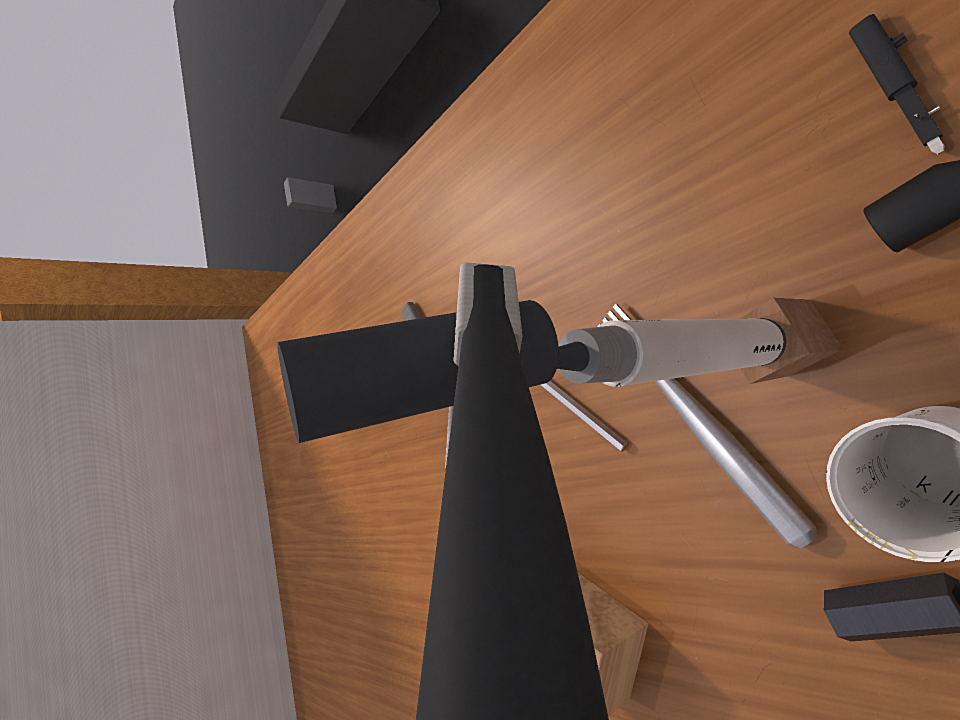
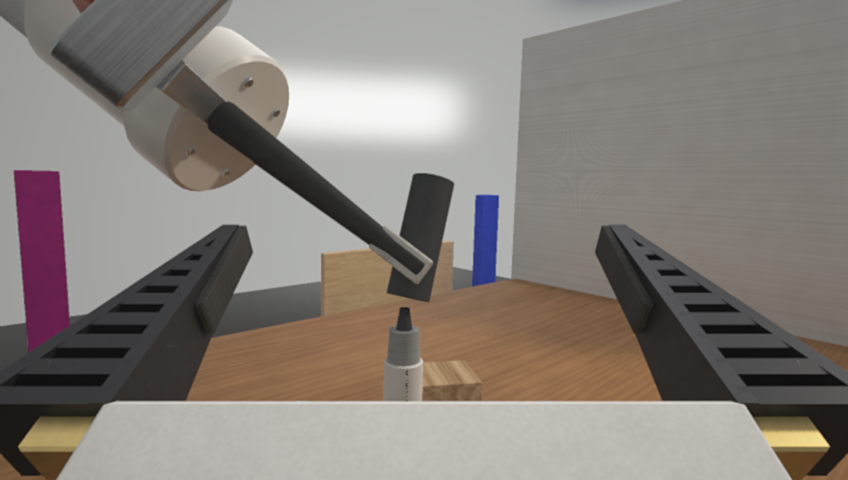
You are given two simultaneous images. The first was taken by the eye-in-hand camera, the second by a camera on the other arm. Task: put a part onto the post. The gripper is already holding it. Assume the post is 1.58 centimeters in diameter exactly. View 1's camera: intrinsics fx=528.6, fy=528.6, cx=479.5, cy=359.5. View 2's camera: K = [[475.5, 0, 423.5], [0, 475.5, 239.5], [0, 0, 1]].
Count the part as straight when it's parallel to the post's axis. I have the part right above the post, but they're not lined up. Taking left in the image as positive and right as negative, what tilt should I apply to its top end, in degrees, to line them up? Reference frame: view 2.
11°

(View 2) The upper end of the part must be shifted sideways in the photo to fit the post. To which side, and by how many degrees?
Left, 11°

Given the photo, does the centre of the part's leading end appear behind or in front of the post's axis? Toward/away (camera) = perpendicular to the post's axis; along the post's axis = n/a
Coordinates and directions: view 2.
in front

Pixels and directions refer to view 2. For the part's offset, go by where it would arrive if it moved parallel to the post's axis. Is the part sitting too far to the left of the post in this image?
No

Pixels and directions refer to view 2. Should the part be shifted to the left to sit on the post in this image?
Yes

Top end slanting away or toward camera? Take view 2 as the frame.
away
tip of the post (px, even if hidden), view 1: (551,358)
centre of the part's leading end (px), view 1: (535,342)
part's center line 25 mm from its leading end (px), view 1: (438,361)
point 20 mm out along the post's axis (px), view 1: (491,363)
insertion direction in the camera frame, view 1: [0.76, -0.06, 0.65]
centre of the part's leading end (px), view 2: (407,297)
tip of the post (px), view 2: (404,308)
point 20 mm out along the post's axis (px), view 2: (405,266)
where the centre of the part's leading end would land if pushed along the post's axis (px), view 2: (407,310)
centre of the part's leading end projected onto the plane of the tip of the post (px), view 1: (552,341)
